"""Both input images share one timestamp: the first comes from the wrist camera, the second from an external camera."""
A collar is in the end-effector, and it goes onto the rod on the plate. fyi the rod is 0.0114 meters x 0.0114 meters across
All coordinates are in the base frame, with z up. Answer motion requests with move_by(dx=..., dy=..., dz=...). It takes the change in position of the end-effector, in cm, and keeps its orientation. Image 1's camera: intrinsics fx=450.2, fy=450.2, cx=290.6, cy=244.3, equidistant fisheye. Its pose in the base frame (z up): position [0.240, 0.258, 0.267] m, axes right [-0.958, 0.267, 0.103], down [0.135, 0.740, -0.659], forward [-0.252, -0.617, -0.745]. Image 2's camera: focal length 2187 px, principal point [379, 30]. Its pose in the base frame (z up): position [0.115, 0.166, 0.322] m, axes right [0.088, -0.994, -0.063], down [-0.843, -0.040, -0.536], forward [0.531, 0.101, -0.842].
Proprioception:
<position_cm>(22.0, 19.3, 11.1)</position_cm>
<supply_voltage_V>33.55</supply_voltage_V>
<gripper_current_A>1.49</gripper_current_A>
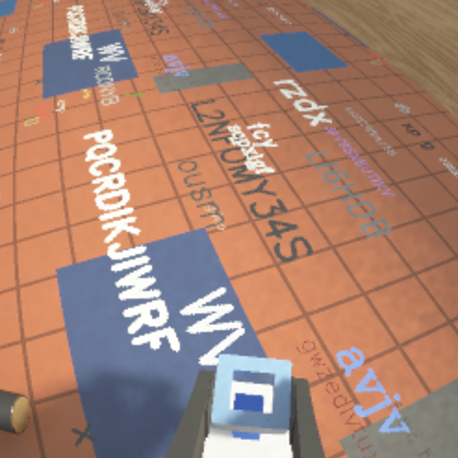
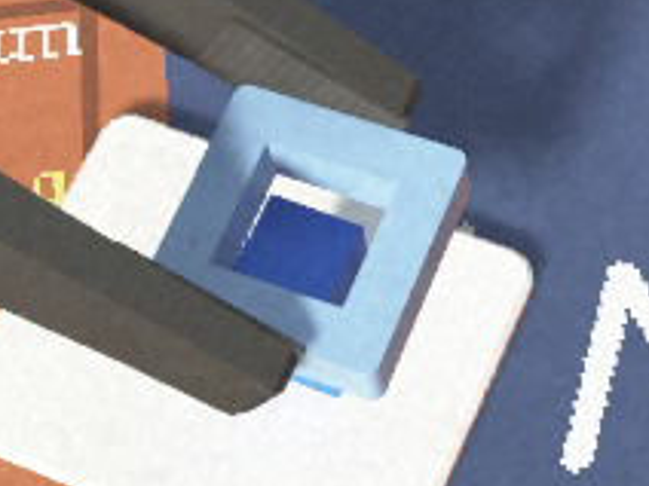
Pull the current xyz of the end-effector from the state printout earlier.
(22.0, 19.3, 11.1)
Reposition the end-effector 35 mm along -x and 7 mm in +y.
move_by(dx=-3.5, dy=0.7, dz=0.0)
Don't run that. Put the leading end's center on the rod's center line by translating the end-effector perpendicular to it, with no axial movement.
move_by(dx=0.2, dy=0.2, dz=0.0)
